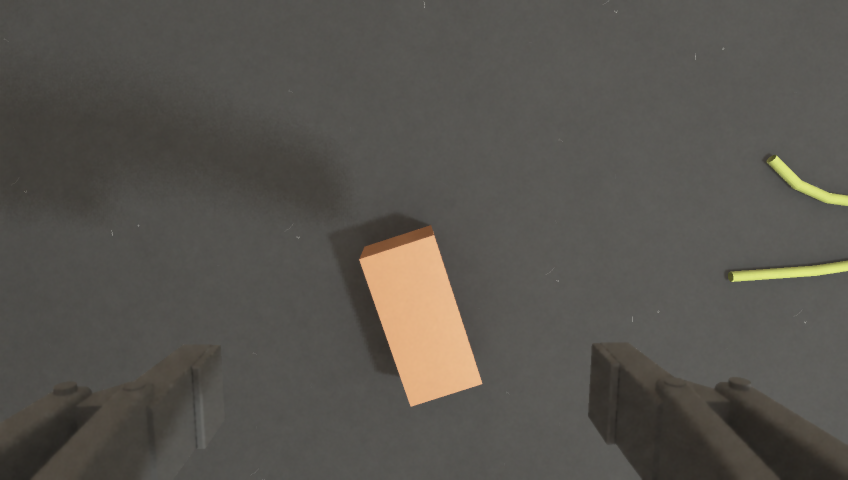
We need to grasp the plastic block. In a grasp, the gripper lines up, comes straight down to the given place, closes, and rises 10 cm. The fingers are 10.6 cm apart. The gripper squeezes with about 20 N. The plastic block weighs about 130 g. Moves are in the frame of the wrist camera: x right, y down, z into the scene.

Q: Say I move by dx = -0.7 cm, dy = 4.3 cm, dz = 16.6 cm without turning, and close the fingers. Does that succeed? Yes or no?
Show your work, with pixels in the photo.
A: Open fingertips: (311, 387) and (495, 386)
Their height above the table: 2.5 cm
Way in: clear.
The fingers overlap it by 1.4 cm from their tips.
Width at the pads: 4.1 cm
Once gripped, the pads press on it head-on.
Weight: about 130 g
Center of mass: (421, 312), 4.0 cm horizontally from the middle of where it's gripped
The pads can hold that.
Answer: Yes
